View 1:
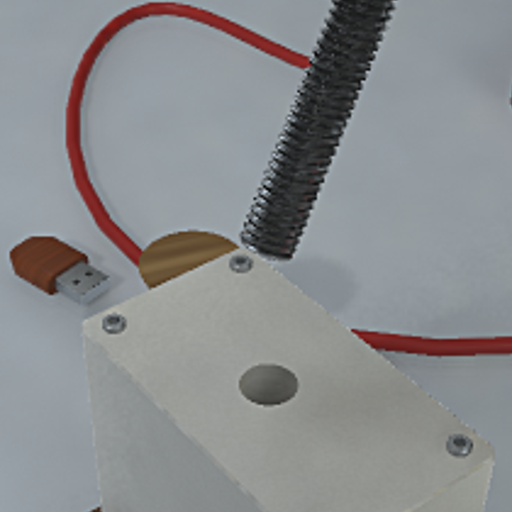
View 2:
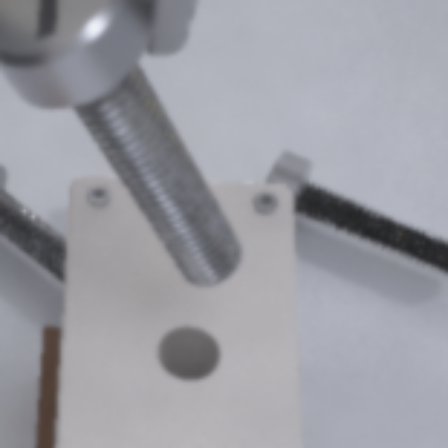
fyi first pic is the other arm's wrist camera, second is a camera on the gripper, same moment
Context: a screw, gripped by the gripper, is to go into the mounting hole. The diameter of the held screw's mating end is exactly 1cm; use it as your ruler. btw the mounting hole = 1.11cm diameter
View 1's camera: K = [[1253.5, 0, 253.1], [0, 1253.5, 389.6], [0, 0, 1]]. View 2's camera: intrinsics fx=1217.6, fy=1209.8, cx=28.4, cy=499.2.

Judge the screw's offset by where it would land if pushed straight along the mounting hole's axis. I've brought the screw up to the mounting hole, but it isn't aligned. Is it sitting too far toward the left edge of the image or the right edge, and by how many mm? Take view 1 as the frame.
The left edge, 1.2 mm
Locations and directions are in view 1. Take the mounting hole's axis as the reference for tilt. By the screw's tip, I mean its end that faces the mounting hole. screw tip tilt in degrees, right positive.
-19.4
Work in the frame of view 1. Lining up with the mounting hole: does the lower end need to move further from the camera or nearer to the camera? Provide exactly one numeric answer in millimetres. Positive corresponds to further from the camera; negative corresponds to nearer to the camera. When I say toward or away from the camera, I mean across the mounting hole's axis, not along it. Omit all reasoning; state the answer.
-1.4
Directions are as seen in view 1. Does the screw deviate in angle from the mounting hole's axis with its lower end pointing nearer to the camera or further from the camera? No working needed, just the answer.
nearer
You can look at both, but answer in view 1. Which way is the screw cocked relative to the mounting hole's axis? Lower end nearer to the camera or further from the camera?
nearer
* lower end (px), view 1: (265, 248)
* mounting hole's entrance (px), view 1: (268, 384)
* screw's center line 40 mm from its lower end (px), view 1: (356, 22)
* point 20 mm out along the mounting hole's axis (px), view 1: (271, 302)
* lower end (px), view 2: (212, 260)
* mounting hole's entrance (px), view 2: (188, 353)
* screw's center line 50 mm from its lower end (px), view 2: (76, 38)
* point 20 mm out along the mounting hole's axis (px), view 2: (203, 289)
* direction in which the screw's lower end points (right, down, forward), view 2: [0.45, 0.37, 0.81]
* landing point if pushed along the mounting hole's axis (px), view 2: (189, 362)
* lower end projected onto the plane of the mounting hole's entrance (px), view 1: (262, 379)
